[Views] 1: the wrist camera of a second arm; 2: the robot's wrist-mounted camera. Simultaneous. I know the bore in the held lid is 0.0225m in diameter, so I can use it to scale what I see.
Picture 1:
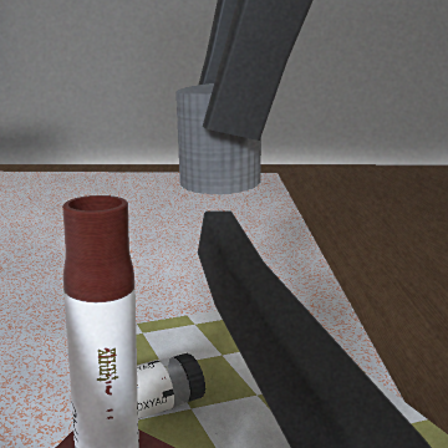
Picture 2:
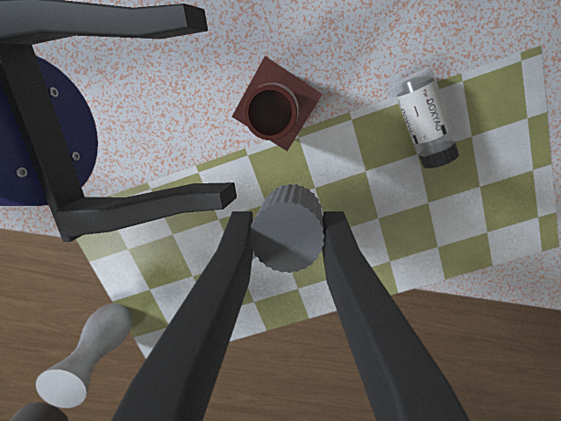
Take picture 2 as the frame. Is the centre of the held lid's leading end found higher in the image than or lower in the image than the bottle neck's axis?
lower
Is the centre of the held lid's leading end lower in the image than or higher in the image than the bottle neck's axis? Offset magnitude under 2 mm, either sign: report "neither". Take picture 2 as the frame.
lower
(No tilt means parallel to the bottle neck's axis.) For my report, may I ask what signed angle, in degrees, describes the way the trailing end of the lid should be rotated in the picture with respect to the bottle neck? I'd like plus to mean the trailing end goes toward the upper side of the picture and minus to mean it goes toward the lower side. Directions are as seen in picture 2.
-3°
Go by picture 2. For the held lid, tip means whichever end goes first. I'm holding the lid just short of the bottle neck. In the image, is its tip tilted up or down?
Down
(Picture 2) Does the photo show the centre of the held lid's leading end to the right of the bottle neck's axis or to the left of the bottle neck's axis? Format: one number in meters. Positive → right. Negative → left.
0.009
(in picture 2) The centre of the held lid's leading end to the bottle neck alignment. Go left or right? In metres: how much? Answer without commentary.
left, 0.009 m
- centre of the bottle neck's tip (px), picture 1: (95, 203)
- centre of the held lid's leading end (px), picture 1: (219, 181)
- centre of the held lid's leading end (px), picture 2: (291, 213)
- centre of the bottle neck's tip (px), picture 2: (270, 113)
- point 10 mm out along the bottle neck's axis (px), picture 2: (269, 114)
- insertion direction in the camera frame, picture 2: [0.00, -0.32, 0.95]
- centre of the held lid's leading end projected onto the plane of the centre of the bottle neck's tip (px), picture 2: (291, 210)
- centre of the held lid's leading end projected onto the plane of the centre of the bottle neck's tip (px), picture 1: (218, 193)
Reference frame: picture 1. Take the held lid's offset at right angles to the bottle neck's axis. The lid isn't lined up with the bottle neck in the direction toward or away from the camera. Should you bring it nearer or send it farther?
Nearer
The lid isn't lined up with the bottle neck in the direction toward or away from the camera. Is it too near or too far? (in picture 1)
Too far
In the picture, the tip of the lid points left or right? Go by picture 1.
right
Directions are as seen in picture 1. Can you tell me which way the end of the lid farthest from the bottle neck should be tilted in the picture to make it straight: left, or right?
Right
